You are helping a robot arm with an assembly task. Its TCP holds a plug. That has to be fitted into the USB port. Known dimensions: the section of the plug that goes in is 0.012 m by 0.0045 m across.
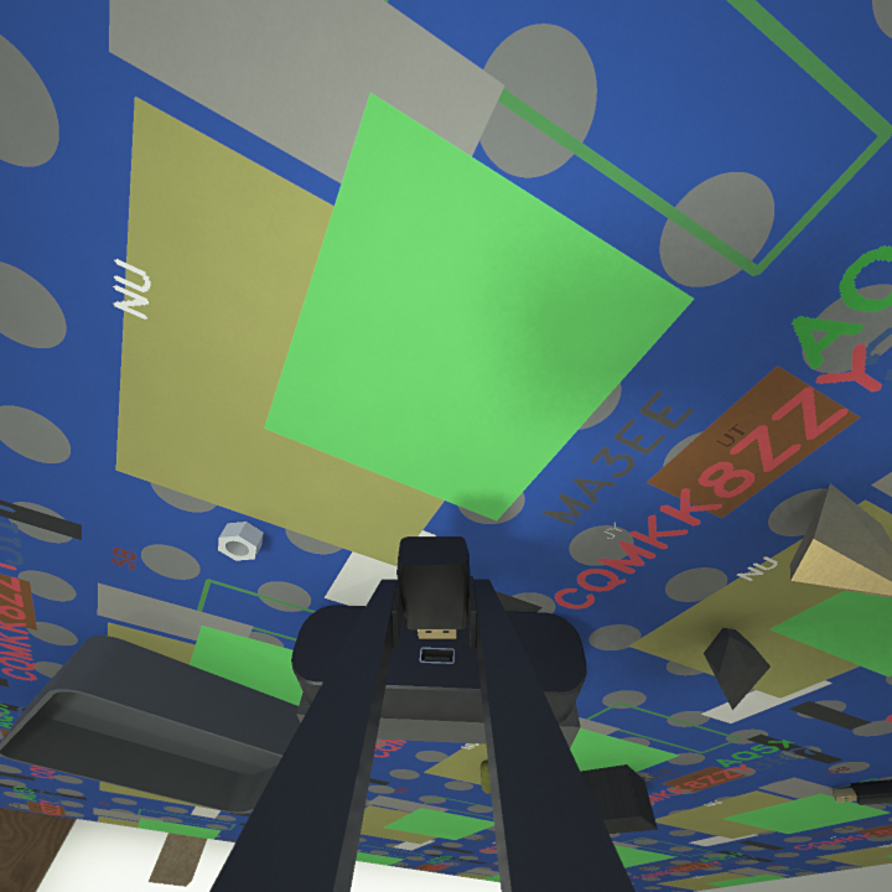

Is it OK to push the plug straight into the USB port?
No. Tilt the plug's rear end 7 degrees away from the camera, pivoting on its tip. Roll it 2 degrees clockwise, as seen from its rear end. Move the plug 8.9 mm away from the camera. Then slide it straight in.
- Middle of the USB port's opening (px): (437, 655)
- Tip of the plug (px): (437, 631)
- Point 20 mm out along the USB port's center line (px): (436, 627)
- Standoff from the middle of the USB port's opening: 33.8 mm
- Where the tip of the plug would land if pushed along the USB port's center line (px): (438, 680)
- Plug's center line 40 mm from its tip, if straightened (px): (436, 551)
